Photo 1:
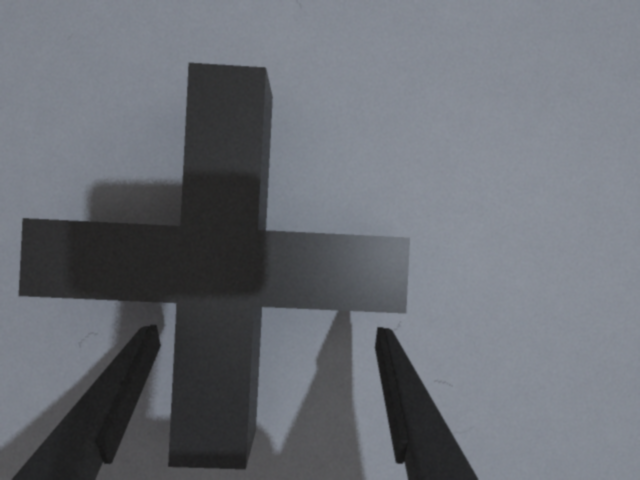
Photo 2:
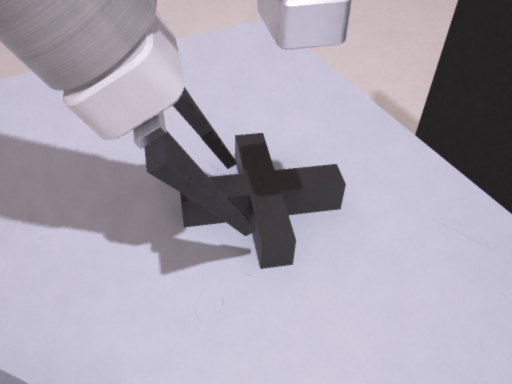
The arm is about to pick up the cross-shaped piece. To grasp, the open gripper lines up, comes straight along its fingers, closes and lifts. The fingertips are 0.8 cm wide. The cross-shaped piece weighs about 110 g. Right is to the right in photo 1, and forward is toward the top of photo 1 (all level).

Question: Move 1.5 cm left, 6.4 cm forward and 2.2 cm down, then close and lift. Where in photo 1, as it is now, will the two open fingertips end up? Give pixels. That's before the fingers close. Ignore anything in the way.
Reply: [137, 128] and [321, 132]

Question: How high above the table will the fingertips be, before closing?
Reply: 0.8 cm

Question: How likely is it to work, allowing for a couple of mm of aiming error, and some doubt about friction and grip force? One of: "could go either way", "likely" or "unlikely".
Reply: likely

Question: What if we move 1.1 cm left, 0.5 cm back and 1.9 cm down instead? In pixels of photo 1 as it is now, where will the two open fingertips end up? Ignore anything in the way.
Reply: [144, 337] and [332, 339]

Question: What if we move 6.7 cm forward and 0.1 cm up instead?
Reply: [158, 97] and [375, 103]

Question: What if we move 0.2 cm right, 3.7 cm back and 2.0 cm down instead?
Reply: [186, 435] and [371, 435]
